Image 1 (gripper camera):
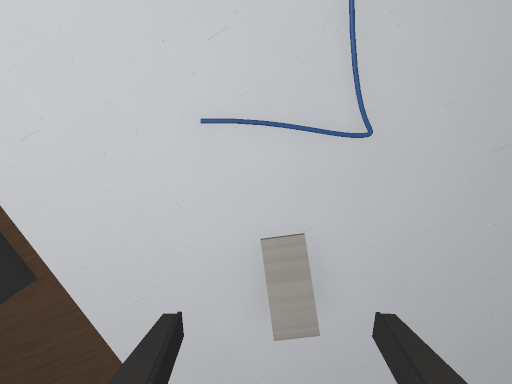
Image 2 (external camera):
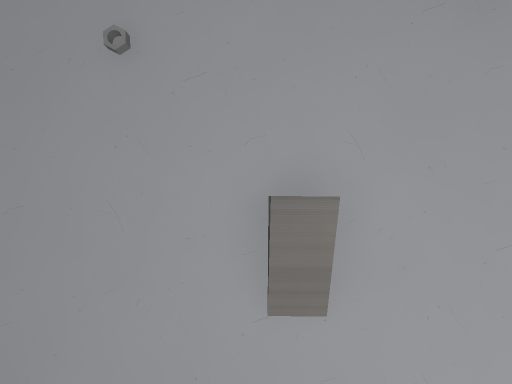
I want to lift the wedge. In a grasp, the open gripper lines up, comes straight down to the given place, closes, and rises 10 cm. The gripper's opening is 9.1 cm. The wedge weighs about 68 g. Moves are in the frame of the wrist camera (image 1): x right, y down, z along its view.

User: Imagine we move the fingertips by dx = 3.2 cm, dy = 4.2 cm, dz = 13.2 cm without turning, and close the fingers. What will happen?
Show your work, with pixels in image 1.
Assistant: Open fingertips: (253, 296) and (344, 296)
Their height above the table: 1.0 cm
Way in: clear.
The fingers overlap it by 2.2 cm from their tips.
Width at the pads: 4.4 cm
Once gripped, the pads press on it about 10° from head-on.
Weight: about 68 g
Center of mass: (290, 292), 0.7 cm horizontally from the middle of where it's gripped
The pads can hold that.
Answer: It's held firmly, and lifts cleanly.
